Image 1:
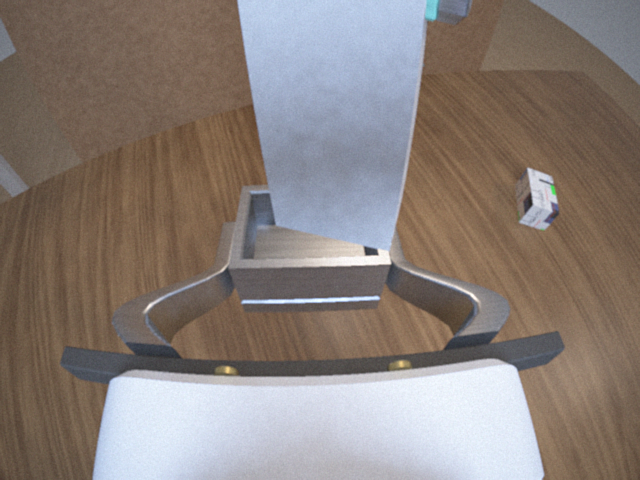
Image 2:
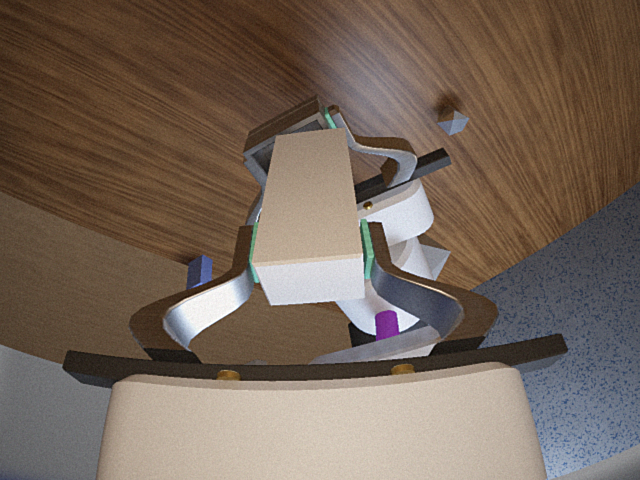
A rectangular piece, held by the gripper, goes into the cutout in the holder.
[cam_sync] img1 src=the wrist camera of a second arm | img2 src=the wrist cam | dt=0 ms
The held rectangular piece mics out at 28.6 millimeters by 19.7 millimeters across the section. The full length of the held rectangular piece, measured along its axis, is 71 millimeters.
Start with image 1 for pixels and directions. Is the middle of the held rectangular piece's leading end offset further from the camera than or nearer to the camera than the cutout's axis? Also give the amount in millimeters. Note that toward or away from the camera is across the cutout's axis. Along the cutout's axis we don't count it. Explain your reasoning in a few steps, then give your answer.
Image 1: leading end at [341, 212], cutout at [308, 220]
Image 2: leading end at [313, 150], cutout at [296, 158]
Let g be the gap along the axis, d the offset away from image 1's camera, and s the offset to the right in image 1
s ≈ 8.7 mm
In image 1 it looks 1.8 mm out along the axis: 0.69 g + 0.72 d - 0.05 s = 1.8
In image 2 it looks -3.7 mm out along the axis: 0.5 g - 0.77 d - 0.39 s = -3.7
Solving: g = 1.7 mm, d = 1.5 mm
So: further, 1.5 mm
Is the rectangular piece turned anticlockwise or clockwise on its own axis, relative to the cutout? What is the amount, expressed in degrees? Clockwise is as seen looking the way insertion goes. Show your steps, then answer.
Across its leading end, its midline runs from [293, 202] to [392, 223]
Matched to the cutout, that would run from [290, 215] to [392, 209]
So it's rolled about 21° clockwise
So: clockwise, 21 deg
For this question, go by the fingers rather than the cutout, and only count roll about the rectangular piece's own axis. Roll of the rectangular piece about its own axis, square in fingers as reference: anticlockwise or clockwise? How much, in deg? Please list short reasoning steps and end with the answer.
Across its leading end, its midline runs from [293, 202] to [392, 223]
Square in the fingers, that would run from [296, 198] to [391, 228]
So it's rolled about 7° anticlockwise
So: anticlockwise, 7 deg
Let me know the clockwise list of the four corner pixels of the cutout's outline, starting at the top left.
[251, 192], [364, 189], [376, 254], [241, 258]
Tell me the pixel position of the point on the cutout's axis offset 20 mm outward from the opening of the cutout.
[306, 157]
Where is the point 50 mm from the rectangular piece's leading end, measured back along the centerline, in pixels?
[342, 11]
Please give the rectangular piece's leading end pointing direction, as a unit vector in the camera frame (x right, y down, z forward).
[0.04, 0.64, 0.77]
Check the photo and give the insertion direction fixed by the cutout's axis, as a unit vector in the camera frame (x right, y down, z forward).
[-0.01, 0.64, 0.77]
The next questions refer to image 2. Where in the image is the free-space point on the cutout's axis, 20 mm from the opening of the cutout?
[296, 184]
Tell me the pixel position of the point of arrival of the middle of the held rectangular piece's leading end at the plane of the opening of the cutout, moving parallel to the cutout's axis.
[313, 148]
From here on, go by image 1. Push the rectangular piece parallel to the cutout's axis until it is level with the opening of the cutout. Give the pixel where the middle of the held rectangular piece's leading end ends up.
[341, 217]
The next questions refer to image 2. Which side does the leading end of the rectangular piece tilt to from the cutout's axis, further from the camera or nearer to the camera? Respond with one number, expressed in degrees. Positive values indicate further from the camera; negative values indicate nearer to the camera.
-1
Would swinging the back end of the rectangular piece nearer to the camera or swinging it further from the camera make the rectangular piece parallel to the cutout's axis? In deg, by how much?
nearer, 1 deg
